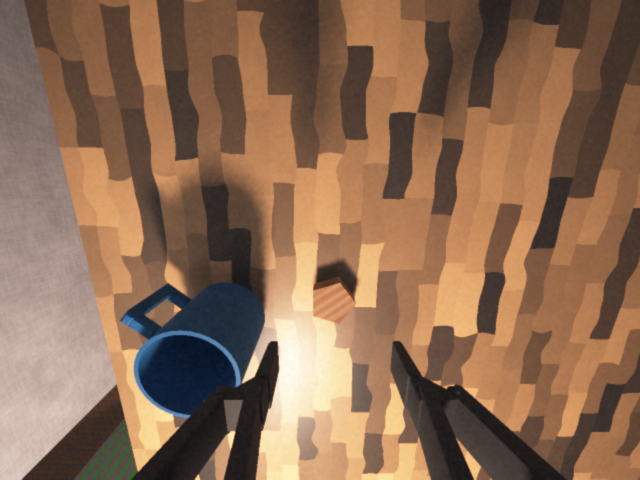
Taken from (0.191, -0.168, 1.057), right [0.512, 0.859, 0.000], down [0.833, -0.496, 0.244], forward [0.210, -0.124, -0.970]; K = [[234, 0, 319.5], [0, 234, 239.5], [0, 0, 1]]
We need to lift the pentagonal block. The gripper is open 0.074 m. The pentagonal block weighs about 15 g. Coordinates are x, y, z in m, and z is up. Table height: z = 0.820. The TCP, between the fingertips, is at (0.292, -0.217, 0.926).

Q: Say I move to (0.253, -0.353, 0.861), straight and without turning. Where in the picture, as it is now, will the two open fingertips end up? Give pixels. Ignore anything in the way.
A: (149, 338) and (226, 338)

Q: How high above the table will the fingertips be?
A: 0.041 m

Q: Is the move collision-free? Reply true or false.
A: false
